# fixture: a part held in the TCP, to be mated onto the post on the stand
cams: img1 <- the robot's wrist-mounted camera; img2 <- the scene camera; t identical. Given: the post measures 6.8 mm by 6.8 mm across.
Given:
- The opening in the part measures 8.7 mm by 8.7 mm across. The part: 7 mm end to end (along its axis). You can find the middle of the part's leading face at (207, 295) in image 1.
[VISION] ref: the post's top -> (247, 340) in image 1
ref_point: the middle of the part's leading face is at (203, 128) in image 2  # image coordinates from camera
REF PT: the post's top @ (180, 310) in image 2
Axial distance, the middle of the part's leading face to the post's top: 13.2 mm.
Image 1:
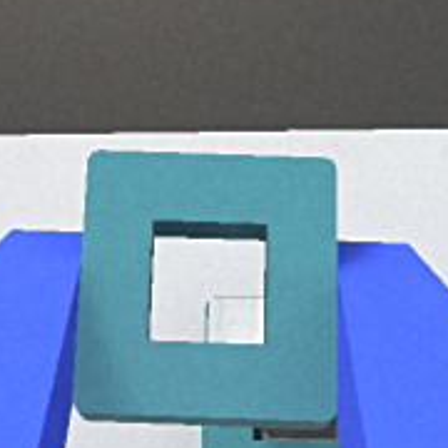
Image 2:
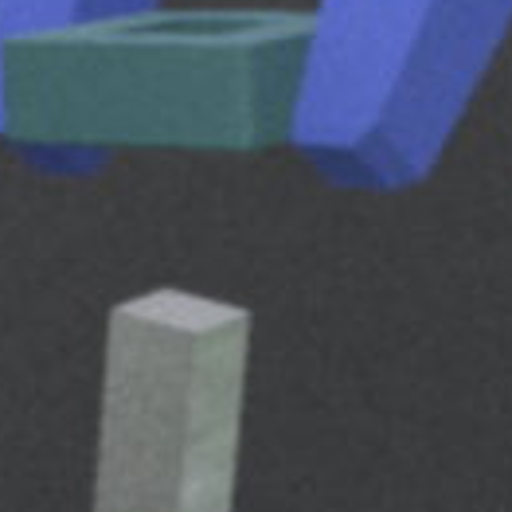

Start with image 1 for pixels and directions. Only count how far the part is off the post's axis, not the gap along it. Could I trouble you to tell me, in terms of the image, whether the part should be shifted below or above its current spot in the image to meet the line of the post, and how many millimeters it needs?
Below, 1.2 mm
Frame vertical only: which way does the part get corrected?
Toward the bottom
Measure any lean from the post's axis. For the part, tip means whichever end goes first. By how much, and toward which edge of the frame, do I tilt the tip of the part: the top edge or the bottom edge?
2° toward the bottom edge
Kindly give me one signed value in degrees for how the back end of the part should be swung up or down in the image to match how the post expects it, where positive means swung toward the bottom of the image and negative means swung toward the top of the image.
-2°
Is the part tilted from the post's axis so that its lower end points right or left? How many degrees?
left, 10°
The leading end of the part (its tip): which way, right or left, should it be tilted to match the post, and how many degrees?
Right, 10°
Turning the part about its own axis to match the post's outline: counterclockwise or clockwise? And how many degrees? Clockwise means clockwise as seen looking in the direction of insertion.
0°
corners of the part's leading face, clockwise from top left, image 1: (92, 169), (330, 177), (330, 430), (77, 421)
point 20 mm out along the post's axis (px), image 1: (206, 293)
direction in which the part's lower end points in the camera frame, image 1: [0.00, 0.43, 0.90]
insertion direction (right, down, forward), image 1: [0.18, 0.45, 0.88]
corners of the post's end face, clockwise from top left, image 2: (111, 309), (165, 289), (249, 312), (196, 332)
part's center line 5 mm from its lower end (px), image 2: (199, 53)
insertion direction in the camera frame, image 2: [-0.10, 0.93, 0.35]
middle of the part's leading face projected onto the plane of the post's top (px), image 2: (185, 317)
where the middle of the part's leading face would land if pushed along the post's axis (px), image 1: (234, 326)
